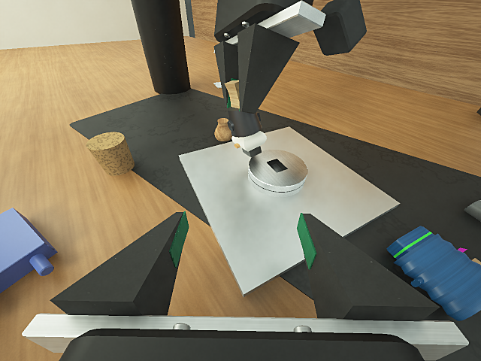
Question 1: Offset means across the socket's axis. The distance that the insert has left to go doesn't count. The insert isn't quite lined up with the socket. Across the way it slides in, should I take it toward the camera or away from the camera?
toward
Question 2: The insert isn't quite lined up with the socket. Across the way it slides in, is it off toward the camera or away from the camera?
away
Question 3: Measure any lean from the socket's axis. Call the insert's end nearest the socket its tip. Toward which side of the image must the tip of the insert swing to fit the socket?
Left
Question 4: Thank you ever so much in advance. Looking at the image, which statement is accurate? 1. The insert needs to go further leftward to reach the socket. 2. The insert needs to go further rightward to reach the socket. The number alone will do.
2
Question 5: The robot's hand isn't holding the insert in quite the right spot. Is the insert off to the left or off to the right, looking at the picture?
It's off to the left.
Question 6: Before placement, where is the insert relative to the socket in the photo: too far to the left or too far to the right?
It's too far to the left.
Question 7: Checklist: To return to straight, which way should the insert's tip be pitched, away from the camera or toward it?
The tip should be pitched 6° away from the camera.
